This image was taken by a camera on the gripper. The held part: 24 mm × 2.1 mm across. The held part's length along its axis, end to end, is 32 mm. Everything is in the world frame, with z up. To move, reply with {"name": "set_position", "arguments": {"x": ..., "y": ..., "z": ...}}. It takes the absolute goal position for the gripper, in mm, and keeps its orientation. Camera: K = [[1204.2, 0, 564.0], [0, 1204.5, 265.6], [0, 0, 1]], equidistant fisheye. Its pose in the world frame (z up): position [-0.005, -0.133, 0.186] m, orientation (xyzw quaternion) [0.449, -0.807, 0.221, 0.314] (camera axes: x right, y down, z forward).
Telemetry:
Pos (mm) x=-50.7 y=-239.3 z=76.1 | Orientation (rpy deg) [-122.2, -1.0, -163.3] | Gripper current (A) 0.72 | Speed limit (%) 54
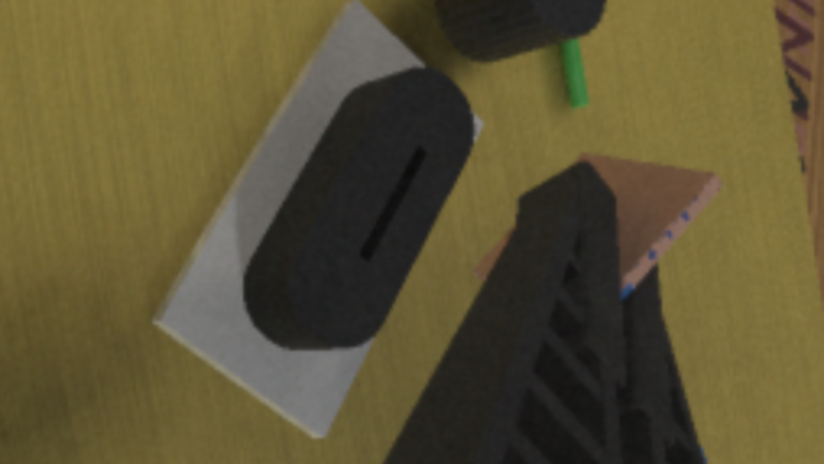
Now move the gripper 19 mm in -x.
{"name": "set_position", "arguments": {"x": -69.7, "y": -239.3, "z": 76.1}}
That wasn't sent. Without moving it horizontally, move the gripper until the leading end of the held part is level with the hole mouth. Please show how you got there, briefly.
Now at x=-50.7 y=-239.3 z=76.1
Move by x=0.0 y=0.0 z=-43.1
x: -50.7 + 0.0 = -50.7
y: -239.3 + 0.0 = -239.3
z: 76.1 - 43.1 = 33.0
Answer: {"name": "set_position", "arguments": {"x": -50.7, "y": -239.3, "z": 33.0}}
